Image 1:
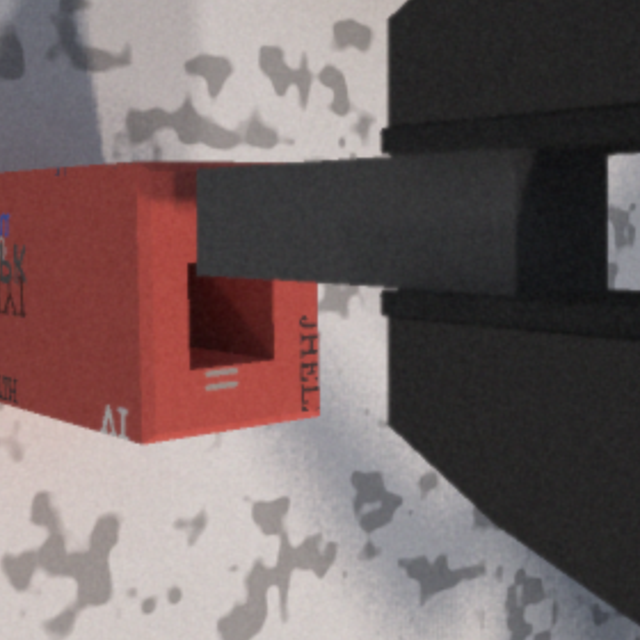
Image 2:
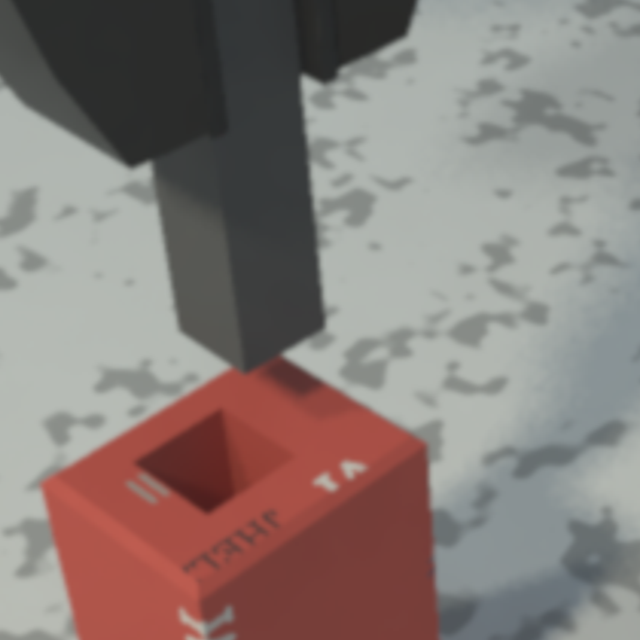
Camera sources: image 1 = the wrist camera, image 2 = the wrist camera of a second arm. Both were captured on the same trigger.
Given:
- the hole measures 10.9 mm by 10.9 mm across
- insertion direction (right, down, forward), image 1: [-0.58, 0.00, 0.81]
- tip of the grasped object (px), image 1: (239, 221)
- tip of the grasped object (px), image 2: (252, 329)
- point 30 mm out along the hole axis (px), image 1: (443, 335)
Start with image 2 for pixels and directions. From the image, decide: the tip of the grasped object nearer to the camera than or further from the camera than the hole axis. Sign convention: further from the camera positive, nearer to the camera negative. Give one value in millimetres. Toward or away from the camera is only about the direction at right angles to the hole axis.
9.1
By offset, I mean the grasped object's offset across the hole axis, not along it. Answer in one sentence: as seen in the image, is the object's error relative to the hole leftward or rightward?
Its error is rightward.
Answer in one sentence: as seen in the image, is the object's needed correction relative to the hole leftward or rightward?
Its needed correction is leftward.
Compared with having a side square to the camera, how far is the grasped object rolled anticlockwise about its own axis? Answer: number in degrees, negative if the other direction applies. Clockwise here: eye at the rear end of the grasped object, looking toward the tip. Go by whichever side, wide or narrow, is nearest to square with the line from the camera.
35
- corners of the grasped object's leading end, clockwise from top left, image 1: (196, 168), (280, 171), (280, 272), (196, 275)
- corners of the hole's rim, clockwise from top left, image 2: (132, 462), (221, 407), (297, 456), (207, 515)
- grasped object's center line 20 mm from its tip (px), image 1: (383, 221)
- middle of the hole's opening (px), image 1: (232, 312)
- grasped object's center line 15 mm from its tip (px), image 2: (234, 195)
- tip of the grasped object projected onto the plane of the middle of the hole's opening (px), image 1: (195, 221)
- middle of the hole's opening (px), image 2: (214, 459)
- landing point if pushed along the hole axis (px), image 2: (261, 392)
